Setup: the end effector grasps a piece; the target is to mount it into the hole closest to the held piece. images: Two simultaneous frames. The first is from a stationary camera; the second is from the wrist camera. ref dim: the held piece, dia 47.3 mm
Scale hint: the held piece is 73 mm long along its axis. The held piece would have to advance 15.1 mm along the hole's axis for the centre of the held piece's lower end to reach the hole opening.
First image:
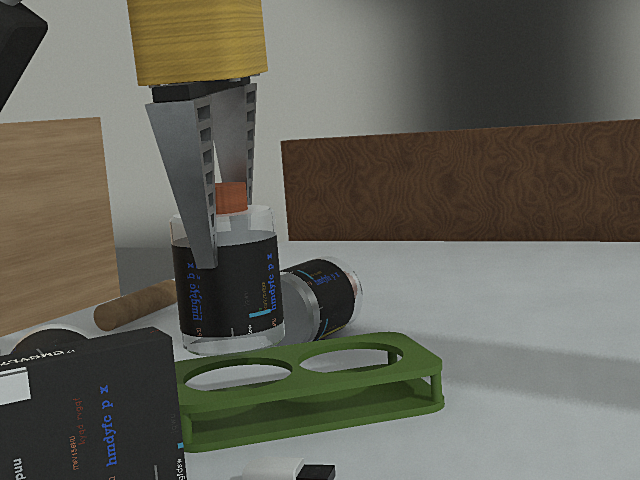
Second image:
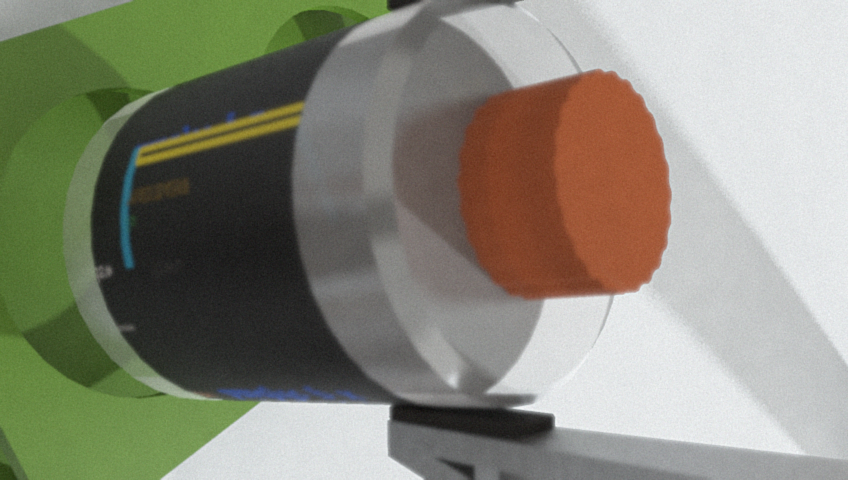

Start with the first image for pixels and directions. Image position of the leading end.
[234, 343]

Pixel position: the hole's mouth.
[238, 373]

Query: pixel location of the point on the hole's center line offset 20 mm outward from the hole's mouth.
[234, 331]

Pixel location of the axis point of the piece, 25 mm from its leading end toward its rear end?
[229, 289]

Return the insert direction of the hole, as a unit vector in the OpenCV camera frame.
[0.08, 0.99, 0.15]

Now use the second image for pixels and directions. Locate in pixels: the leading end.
[200, 243]

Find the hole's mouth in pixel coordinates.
[145, 241]

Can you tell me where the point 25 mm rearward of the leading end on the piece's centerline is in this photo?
[309, 227]

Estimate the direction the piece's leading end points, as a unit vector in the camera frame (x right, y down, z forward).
[-0.75, 0.09, 0.66]

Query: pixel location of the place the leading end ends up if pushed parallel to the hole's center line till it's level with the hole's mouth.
[145, 251]

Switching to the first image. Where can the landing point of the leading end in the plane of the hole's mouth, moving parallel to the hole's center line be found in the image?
[237, 374]

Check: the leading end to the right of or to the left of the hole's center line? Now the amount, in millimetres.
left, 0.5 mm

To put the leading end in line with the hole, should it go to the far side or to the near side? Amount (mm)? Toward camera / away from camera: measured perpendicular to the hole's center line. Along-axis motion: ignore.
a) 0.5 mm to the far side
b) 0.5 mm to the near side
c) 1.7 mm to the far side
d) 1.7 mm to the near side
c

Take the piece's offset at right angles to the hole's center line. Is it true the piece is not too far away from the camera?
Yes

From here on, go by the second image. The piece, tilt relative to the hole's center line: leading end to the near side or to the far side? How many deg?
0°
